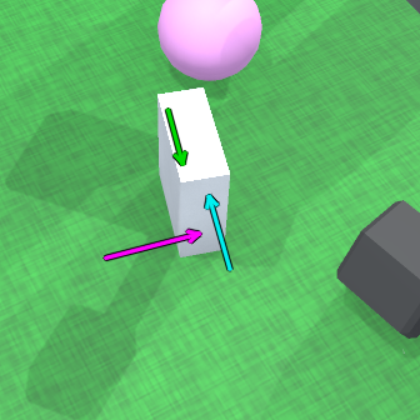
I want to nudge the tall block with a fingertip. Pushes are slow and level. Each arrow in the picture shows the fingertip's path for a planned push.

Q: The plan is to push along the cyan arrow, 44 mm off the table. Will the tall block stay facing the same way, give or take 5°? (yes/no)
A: yes
